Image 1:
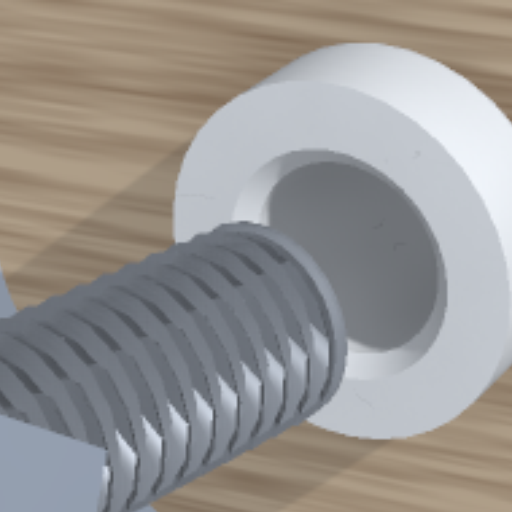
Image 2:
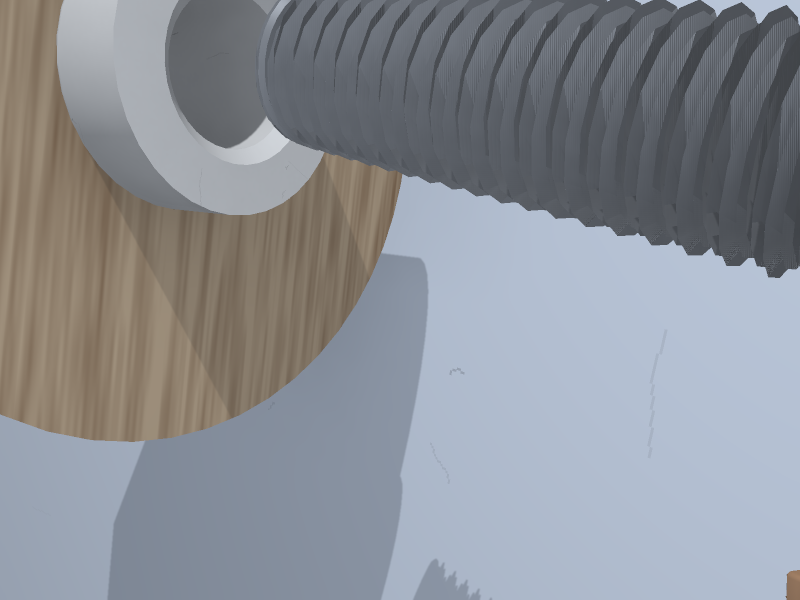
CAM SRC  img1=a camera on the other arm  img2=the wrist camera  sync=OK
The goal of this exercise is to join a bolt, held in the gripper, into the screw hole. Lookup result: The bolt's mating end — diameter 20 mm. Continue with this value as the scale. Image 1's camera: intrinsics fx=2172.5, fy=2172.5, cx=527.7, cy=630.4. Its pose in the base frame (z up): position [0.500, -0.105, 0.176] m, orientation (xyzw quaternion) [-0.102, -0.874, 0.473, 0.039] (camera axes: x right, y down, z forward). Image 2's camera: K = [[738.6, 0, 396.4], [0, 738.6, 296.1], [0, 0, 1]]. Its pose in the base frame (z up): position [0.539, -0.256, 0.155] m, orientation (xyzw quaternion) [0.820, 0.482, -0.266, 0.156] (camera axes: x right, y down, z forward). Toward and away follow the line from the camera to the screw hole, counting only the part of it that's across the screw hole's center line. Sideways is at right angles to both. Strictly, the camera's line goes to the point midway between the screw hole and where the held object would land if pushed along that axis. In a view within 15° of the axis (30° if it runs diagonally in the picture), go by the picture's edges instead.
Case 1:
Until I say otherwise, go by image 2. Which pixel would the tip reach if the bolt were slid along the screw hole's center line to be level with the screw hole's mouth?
x=242, y=70
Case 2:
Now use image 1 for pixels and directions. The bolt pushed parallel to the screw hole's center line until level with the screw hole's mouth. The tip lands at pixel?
x=337, y=266
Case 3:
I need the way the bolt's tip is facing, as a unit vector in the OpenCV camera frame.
[0.57, -0.41, 0.71]
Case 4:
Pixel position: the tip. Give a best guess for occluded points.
x=271, y=319
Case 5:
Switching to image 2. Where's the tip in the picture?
x=316, y=65
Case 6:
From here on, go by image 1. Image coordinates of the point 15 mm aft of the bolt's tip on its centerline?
x=163, y=371
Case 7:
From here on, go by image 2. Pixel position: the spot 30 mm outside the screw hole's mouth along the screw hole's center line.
x=433, y=58
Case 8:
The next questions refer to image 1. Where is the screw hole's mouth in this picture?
x=337, y=267
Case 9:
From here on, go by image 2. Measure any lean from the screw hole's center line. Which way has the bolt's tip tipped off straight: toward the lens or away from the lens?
Away from the lens, by 6°.
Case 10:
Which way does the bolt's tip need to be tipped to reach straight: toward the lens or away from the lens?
Toward the lens, by 6°.
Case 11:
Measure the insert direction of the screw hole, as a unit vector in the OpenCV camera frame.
[-0.80, -0.13, 0.58]
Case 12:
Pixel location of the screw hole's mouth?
x=243, y=70
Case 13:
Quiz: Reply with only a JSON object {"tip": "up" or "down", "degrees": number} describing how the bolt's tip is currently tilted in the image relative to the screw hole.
{"tip": "up", "degrees": 9}
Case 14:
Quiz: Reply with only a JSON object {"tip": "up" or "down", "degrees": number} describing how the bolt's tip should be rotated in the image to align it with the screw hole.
{"tip": "down", "degrees": 9}
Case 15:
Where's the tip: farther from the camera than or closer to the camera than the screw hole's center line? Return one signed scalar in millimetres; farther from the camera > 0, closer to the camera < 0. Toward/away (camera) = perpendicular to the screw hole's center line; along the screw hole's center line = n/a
-0.1
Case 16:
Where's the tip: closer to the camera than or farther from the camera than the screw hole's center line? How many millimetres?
0.1 mm closer
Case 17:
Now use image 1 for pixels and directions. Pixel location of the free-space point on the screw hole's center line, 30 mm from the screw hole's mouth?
x=176, y=396
